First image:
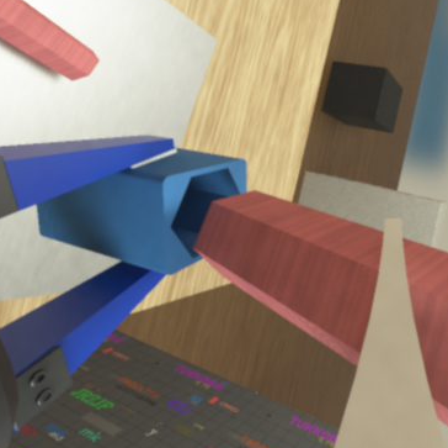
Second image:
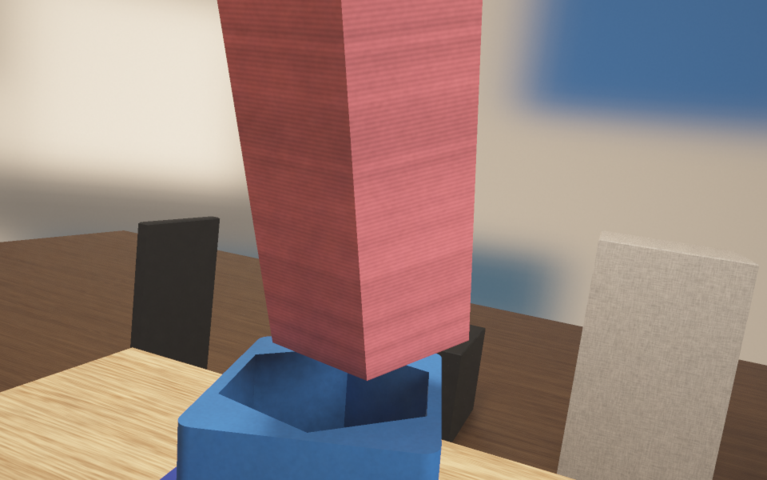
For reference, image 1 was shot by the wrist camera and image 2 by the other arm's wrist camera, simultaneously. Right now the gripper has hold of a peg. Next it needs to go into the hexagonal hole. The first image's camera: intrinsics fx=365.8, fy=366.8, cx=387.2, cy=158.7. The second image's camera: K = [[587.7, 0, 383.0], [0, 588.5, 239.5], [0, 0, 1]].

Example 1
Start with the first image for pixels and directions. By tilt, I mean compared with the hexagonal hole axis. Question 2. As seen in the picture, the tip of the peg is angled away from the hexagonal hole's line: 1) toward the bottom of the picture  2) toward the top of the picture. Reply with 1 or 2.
2
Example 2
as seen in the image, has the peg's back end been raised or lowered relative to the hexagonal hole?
it's been lowered.
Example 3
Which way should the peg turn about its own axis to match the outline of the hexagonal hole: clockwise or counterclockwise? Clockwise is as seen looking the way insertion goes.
clockwise
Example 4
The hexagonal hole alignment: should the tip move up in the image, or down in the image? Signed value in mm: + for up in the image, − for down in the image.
5.7
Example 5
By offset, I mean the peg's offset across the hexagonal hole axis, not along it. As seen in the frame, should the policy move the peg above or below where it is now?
Above
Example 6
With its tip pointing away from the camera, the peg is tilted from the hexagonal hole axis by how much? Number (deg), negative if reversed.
21
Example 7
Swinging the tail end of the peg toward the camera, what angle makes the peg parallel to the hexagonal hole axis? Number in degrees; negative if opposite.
-21
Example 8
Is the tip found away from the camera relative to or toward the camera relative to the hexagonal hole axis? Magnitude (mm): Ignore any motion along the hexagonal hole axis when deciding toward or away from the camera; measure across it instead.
3.7 mm away
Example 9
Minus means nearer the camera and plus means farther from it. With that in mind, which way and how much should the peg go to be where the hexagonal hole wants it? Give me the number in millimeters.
-3.7 mm
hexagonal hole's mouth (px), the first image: (211, 211)
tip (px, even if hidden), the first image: (237, 231)
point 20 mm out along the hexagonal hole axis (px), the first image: (248, 220)
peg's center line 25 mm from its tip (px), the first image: (269, 246)
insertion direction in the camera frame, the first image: [-0.94, -0.14, 0.30]
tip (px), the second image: (372, 313)
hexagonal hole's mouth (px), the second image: (332, 382)
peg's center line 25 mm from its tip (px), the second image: (365, 190)
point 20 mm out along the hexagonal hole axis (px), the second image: (338, 278)
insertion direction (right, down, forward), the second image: [-0.07, 0.99, 0.14]
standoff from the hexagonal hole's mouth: 13.9 mm
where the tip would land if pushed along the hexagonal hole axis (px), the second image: (367, 384)
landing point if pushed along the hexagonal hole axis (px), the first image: (212, 225)
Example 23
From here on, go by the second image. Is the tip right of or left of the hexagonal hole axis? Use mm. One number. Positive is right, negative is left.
6.8
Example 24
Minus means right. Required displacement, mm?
6.8 mm
